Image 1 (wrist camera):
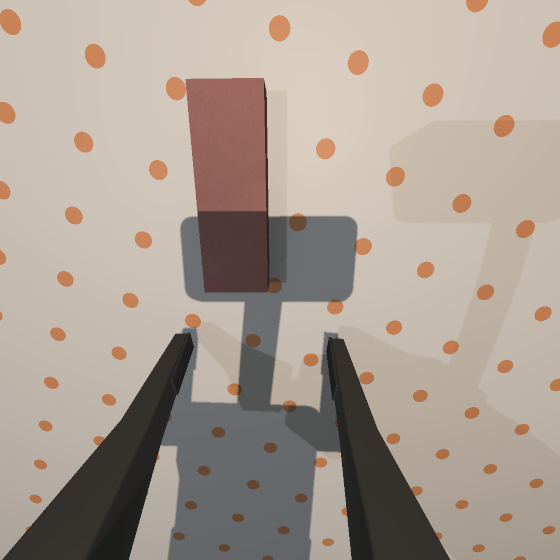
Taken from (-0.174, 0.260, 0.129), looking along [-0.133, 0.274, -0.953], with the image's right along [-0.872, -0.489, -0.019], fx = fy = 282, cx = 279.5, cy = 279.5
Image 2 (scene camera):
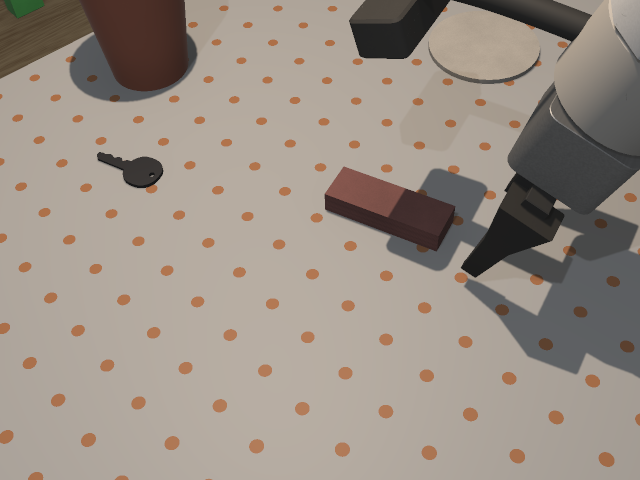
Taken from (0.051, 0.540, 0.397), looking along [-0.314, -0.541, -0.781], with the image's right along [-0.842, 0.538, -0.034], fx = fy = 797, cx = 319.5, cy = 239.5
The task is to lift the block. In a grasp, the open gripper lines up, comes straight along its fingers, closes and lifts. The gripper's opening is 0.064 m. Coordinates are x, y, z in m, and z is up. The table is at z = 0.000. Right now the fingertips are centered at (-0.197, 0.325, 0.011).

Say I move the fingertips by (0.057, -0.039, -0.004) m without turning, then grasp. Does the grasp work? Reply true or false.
false

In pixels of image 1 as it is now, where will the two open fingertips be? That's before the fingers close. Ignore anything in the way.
(108, 204) and (259, 208)

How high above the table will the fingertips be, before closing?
0.007 m
